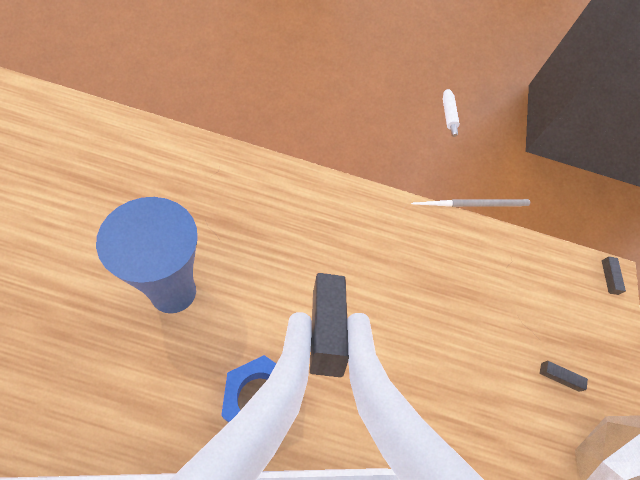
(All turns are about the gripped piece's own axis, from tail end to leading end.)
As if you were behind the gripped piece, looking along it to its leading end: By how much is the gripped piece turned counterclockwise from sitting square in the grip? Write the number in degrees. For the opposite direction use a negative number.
-9.7
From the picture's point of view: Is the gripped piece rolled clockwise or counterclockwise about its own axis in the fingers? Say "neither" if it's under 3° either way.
clockwise
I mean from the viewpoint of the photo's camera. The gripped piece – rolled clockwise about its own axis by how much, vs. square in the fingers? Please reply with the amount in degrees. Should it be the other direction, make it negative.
+9.7
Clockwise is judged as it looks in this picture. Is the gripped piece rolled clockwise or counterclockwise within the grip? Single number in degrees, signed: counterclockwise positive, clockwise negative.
-9.7
